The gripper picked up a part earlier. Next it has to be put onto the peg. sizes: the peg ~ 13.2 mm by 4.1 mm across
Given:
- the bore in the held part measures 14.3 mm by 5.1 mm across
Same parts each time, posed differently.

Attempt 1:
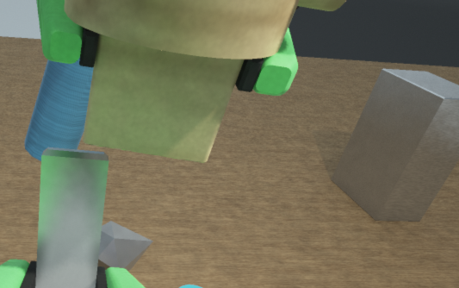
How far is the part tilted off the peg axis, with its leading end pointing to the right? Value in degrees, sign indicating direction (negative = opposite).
-5
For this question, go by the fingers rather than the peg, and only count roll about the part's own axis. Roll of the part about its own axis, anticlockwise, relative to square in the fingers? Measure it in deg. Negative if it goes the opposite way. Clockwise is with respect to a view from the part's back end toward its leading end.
-1
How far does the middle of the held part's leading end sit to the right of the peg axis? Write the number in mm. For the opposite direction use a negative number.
+12.4
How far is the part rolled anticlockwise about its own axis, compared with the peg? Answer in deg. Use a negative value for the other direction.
-1

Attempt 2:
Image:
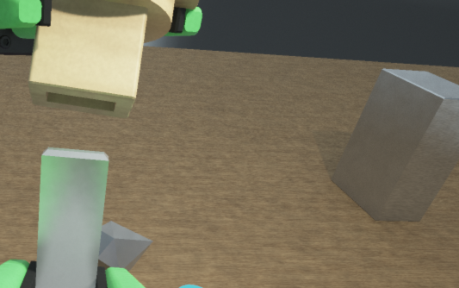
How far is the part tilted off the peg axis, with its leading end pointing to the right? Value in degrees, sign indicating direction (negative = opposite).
-4
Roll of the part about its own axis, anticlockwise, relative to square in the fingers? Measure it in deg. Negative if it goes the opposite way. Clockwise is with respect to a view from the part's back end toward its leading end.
-26
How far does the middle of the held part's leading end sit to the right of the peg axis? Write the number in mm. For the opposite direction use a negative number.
+0.2
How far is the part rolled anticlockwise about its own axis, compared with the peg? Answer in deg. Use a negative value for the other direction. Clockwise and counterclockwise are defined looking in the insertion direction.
+1
